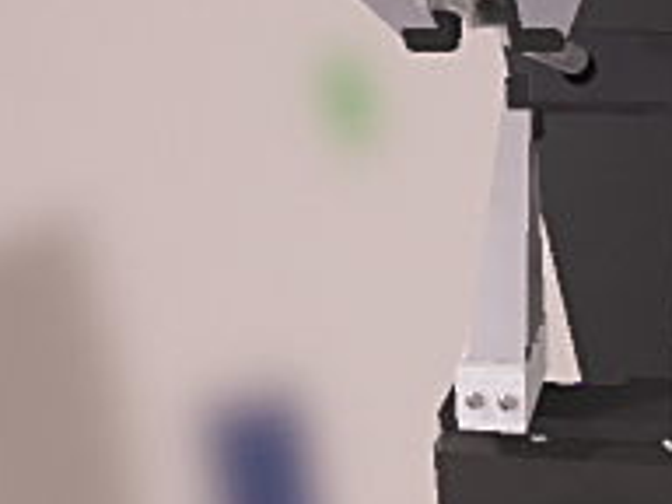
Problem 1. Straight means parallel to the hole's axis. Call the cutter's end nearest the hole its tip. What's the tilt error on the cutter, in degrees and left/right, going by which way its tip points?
10.1° right

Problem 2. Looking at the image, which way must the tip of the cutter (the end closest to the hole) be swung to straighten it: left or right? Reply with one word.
left

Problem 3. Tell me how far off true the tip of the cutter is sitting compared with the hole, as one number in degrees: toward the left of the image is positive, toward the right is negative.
-10.1°
